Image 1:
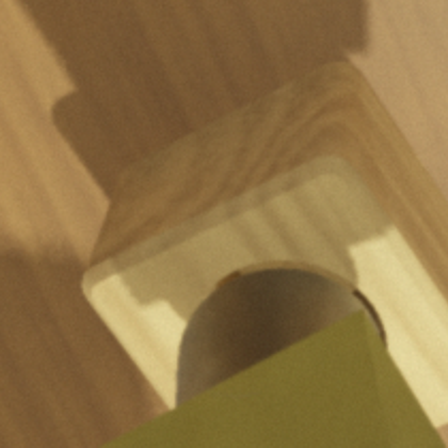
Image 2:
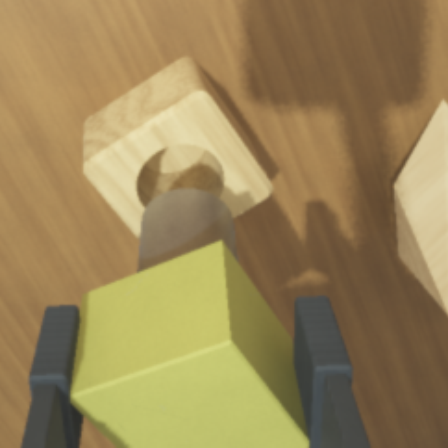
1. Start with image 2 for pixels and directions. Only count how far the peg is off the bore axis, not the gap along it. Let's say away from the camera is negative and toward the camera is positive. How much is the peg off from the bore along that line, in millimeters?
-6 mm
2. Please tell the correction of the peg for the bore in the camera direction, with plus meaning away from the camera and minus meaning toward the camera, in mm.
-6 mm
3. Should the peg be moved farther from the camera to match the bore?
No
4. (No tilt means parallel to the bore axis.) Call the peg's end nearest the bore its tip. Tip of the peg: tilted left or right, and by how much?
Right by 9°
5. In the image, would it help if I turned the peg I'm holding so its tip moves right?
No
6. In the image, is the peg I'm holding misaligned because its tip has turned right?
Yes
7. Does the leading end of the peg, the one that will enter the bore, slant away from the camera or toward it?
toward
